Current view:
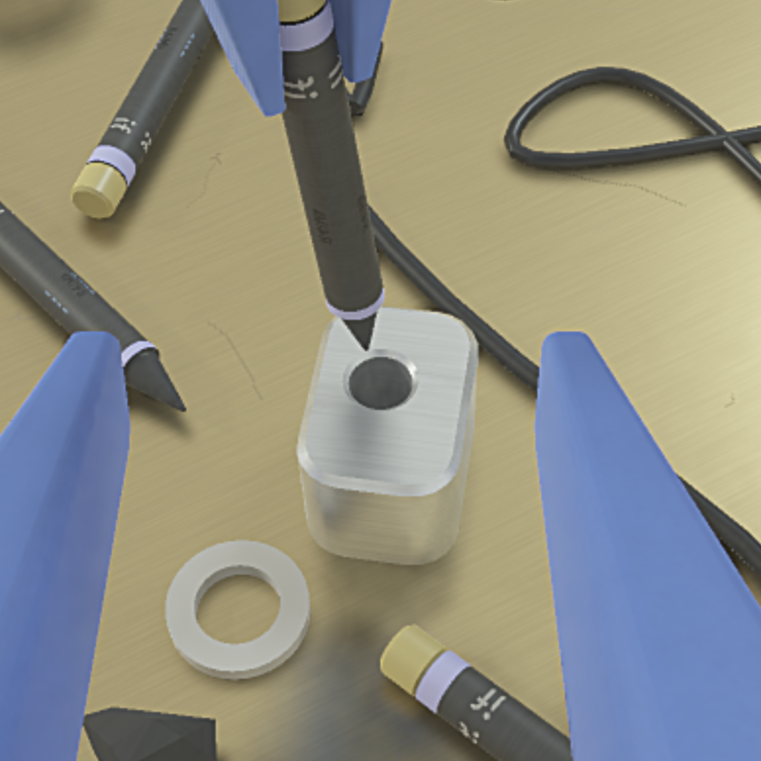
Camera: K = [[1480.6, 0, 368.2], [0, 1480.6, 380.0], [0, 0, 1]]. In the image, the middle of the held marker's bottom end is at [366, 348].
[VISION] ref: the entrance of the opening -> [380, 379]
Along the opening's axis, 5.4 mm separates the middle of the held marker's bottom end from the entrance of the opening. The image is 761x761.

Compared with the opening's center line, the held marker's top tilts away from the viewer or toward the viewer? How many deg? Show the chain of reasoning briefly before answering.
If it were straight, the held marker would be seen about 36° from end-on
It's seen about 39° from end-on
Its top leans 39 - 36 = 3° away from the viewer, so its bottom points toward the viewer
=> 3° away

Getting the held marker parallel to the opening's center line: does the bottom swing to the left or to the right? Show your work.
Bottom at [366, 348]
50 mm back along its center line: [332, 191]
If it were straight, that would be at [357, 199]
The difference has a component of 24.0 px to the left
At about 5.08 px/mm, that's 24.0 / 5.08 = 4.7 mm
Its top leans asin(4.7 / 50) = 5° that way, so its bottom points to the right
=> left

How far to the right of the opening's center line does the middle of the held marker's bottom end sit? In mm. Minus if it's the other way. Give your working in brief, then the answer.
Bottom at [366, 348], opening at [380, 379]
Gap along the axis ≈ 5.4 mm
Pushed straight in, it lands at [367, 362]
Its miss has a component of 12.4 px to the left
Scale that way ≈ 4.43 px/mm
Offset = 12.4 / 4.43 = 2.8 mm
=> -2.8

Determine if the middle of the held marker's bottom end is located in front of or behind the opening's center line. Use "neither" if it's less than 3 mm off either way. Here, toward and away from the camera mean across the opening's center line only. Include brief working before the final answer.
Bottom at [366, 348], opening at [380, 379]
Gap along the axis ≈ 5.4 mm
Pushed straight in, it lands at [367, 362]
Its miss has a component of 17.7 px away from the viewer
Scale that way ≈ 3.62 px/mm
Offset = 17.7 / 3.62 = 4.9 mm
=> behind

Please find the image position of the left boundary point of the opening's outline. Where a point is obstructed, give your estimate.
[348, 381]

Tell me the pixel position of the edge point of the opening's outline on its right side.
[412, 378]

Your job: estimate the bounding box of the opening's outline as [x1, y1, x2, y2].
[348, 353, 413, 406]

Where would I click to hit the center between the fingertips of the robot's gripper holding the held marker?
[303, 78]

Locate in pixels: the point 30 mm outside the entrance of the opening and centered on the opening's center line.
[376, 297]

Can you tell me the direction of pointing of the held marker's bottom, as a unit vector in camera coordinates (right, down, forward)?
[0.13, 0.60, 0.79]

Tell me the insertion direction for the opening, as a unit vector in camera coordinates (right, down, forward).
[0.03, 0.57, 0.82]

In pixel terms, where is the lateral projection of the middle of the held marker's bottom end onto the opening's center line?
[379, 365]
